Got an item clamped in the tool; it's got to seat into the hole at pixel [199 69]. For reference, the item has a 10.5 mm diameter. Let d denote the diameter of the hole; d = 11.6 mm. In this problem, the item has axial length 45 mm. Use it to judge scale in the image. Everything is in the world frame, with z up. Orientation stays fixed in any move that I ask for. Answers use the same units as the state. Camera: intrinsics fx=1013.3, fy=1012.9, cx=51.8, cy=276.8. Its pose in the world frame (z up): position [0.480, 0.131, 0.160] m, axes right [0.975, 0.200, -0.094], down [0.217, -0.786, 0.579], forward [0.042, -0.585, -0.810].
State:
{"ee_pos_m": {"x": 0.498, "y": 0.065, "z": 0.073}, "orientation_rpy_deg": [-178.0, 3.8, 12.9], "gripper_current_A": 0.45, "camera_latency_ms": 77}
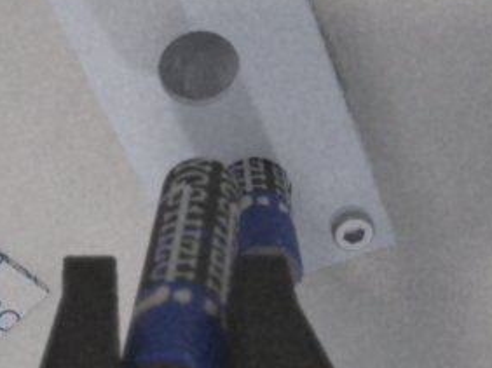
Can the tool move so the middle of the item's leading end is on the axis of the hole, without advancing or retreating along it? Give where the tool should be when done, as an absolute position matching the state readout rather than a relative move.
{"x": 0.496, "y": 0.074, "z": 0.073}
